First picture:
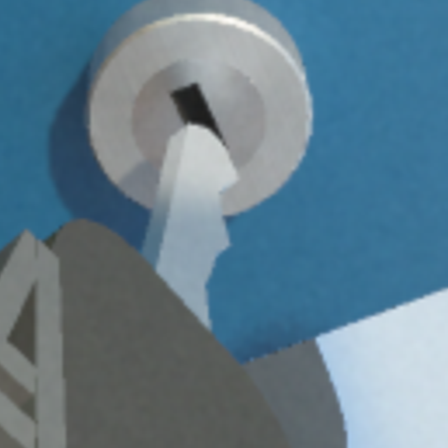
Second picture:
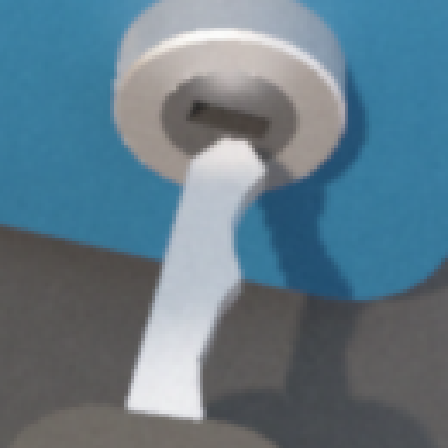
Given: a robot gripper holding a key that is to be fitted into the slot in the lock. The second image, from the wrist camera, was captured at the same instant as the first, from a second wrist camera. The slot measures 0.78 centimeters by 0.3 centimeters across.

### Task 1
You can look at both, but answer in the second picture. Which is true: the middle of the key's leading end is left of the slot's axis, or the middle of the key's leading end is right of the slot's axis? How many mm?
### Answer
1 mm right

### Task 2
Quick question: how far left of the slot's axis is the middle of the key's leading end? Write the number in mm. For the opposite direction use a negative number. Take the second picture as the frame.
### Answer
-1

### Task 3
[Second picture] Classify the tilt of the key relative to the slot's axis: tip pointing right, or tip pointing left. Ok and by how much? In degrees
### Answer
9° right

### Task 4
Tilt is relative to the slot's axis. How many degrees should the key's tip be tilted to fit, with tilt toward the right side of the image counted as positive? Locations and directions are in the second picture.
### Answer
-9°

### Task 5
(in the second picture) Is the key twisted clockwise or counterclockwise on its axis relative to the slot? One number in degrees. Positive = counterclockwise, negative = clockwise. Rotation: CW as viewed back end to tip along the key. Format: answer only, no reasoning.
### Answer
19

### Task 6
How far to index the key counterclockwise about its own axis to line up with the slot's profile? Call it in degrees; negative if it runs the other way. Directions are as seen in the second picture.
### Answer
-19

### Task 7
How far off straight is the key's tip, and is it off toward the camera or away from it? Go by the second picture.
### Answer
2°, toward the camera
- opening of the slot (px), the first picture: (198, 120)
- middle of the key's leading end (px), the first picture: (207, 145)
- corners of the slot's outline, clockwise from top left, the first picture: (169, 92), (197, 81), (228, 148), (199, 159)
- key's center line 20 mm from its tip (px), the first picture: (188, 252)
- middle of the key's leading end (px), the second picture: (235, 149)
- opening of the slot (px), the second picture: (229, 120)
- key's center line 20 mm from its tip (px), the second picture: (193, 323)
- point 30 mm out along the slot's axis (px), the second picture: (216, 382)
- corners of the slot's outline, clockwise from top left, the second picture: (194, 99), (273, 119), (262, 140), (185, 120)
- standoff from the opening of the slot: 4 mm
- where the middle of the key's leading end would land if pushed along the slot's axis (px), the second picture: (237, 118)
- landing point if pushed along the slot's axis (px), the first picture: (205, 124)

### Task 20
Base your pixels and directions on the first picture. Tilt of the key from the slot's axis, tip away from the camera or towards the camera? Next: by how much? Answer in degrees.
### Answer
6° away

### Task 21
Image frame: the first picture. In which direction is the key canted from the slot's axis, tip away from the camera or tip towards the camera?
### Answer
away
